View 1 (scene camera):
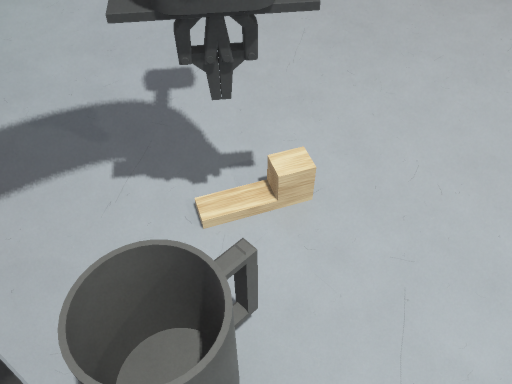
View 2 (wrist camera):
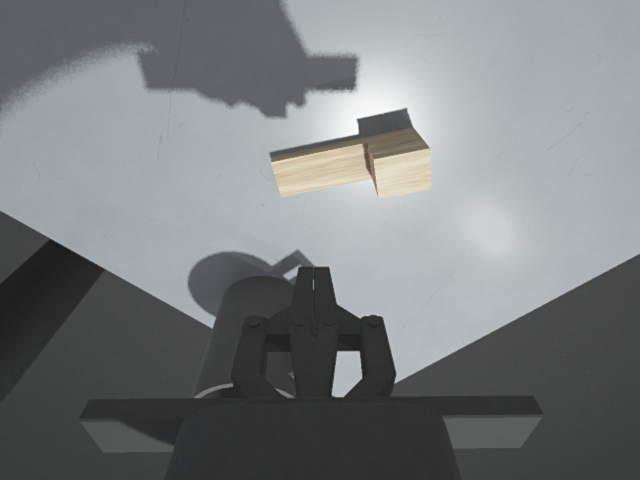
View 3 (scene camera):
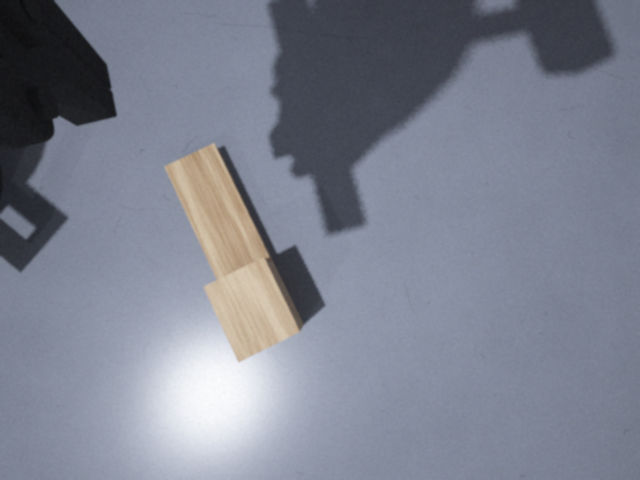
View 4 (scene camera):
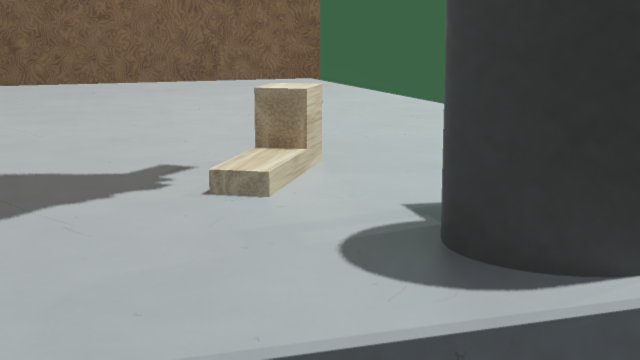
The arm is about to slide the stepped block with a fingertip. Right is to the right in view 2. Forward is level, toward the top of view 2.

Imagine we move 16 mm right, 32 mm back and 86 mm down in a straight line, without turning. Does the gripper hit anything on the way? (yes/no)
no
